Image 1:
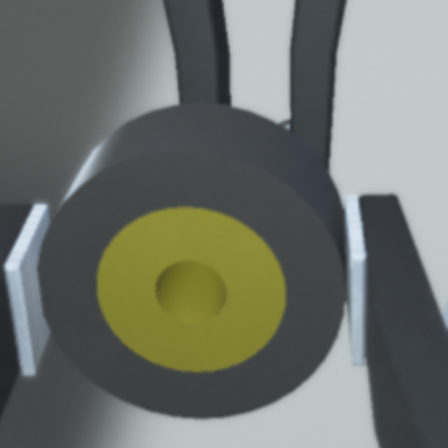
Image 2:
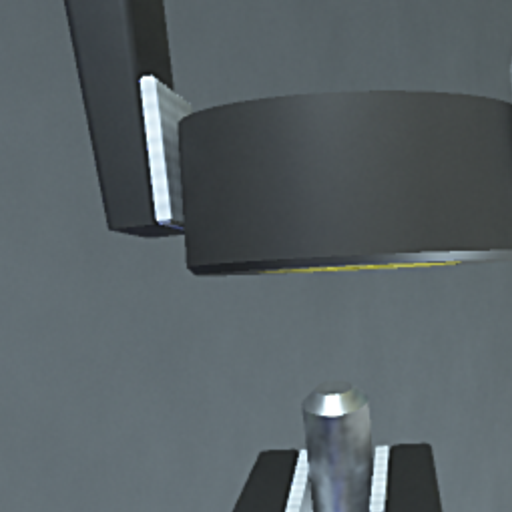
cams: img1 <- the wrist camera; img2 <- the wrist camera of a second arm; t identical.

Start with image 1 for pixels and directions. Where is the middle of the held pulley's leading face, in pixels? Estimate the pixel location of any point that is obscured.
[208, 229]

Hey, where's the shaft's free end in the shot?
[248, 203]

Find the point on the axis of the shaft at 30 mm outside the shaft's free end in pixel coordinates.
[218, 244]

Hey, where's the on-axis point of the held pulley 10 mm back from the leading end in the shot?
[197, 269]

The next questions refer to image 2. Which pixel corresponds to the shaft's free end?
[333, 387]

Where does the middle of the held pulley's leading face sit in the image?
[359, 267]

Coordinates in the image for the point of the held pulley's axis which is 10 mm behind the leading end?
[354, 171]

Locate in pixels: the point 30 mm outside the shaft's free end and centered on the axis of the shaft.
[307, 104]

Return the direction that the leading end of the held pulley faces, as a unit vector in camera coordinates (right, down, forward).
[0.05, 1.00, 0.06]

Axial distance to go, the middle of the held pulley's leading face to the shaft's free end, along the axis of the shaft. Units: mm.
12.8 mm

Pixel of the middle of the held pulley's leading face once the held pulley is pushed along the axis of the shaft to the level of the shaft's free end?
[368, 380]

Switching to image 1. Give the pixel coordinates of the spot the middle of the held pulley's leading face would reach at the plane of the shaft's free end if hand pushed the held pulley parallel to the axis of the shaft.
[222, 212]

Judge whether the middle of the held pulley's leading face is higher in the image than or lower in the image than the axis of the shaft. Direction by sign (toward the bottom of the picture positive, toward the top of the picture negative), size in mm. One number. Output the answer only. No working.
1.4

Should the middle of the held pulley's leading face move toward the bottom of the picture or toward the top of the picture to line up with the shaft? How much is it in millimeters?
Up, 1.4 mm

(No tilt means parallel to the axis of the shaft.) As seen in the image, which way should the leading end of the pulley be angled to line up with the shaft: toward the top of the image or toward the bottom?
bottom

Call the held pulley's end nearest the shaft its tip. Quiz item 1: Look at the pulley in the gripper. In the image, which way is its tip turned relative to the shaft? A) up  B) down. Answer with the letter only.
A

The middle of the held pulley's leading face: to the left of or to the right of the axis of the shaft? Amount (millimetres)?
Left, 3.7 mm

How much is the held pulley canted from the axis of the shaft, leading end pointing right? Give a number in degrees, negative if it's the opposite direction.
0
